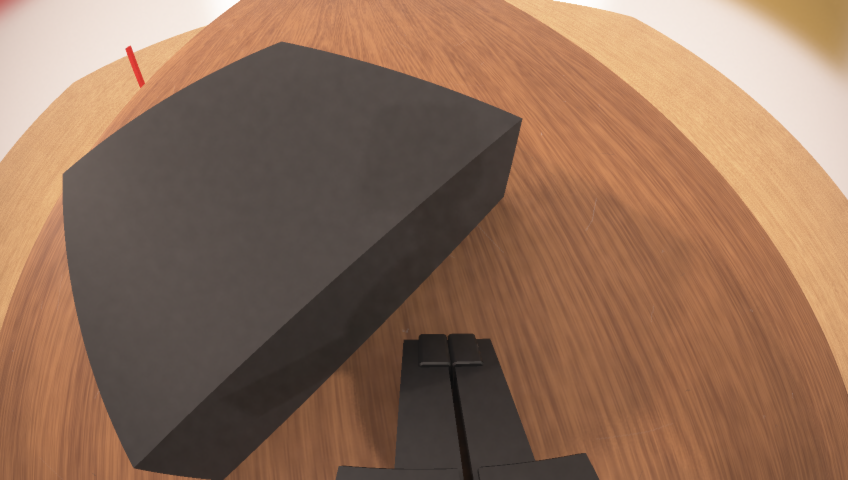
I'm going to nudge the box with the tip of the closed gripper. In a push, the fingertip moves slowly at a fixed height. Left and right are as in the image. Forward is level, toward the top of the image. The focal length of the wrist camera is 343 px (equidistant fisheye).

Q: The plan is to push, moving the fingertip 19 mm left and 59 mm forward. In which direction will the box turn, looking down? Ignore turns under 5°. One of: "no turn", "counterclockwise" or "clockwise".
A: counterclockwise
